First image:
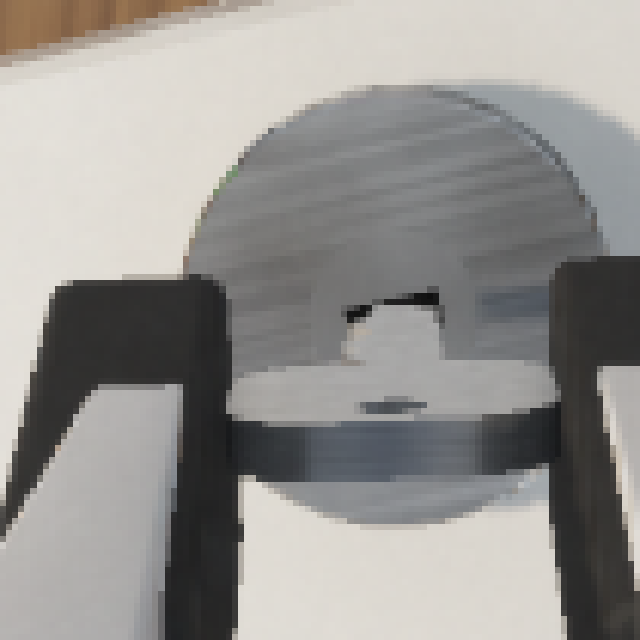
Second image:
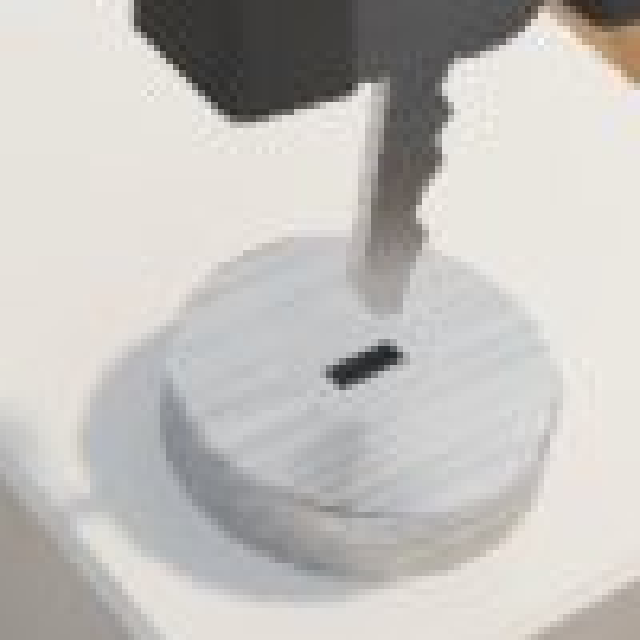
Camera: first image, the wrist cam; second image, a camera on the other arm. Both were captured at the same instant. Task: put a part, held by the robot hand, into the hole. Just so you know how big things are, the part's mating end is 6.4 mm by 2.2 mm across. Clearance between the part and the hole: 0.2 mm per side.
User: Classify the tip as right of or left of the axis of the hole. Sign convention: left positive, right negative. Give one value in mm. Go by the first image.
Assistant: 0.3
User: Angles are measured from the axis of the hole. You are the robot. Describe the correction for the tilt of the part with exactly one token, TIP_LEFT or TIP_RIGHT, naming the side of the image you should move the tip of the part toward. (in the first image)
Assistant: TIP_RIGHT
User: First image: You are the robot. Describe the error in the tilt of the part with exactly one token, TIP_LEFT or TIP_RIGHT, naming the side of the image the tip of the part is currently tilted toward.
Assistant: TIP_LEFT
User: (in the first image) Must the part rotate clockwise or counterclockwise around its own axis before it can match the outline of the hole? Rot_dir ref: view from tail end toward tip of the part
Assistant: Counterclockwise
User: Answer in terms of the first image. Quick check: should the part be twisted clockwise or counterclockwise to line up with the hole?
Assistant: counterclockwise
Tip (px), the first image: (388, 320)
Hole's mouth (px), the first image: (394, 316)
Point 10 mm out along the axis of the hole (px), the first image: (391, 340)
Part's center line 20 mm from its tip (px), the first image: (390, 370)
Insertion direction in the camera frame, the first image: [0.10, -0.28, 0.95]
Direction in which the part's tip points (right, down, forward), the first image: [0.08, -0.27, 0.96]
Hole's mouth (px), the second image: (364, 365)
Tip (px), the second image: (384, 305)
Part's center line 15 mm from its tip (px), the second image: (404, 167)
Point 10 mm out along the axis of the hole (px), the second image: (379, 276)
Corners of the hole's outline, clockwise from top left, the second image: (320, 370), (387, 339), (408, 360), (340, 391)
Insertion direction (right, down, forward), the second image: [-0.08, 0.77, 0.63]
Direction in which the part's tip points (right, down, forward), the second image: [-0.06, 0.76, 0.65]
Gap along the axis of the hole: 7.6 mm
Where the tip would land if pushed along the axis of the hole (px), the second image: (372, 373)
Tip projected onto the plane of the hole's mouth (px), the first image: (390, 303)
